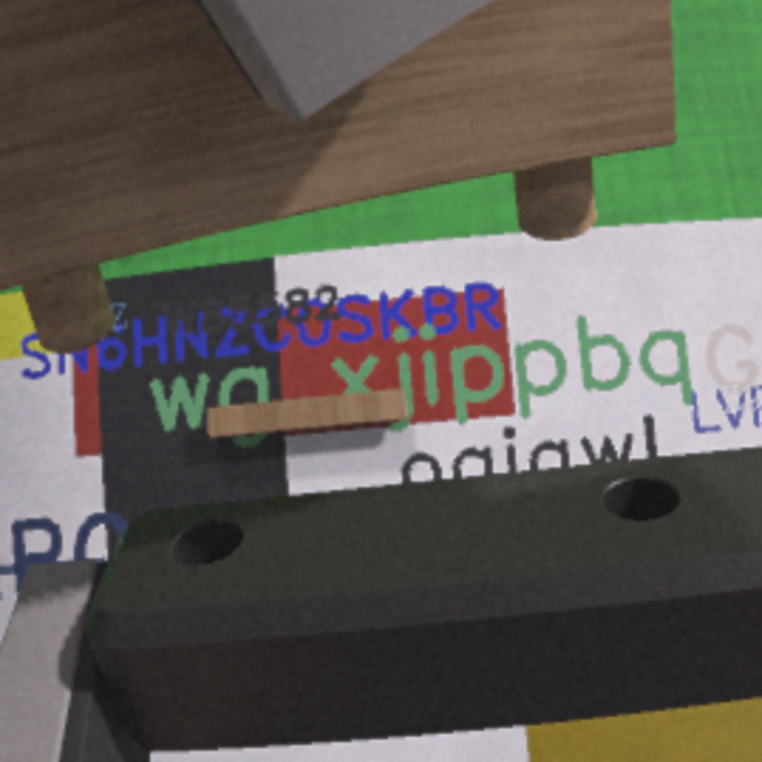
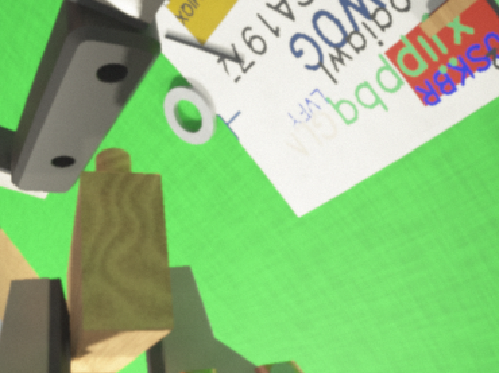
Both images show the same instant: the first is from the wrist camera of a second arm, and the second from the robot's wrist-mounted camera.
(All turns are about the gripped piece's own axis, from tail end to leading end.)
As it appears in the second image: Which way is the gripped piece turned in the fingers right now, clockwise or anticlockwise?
clockwise
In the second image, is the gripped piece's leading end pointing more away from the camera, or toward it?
away
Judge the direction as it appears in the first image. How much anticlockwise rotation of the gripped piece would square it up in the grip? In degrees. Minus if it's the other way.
9
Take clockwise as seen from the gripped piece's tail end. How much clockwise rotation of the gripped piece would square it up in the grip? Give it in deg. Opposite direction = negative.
-9
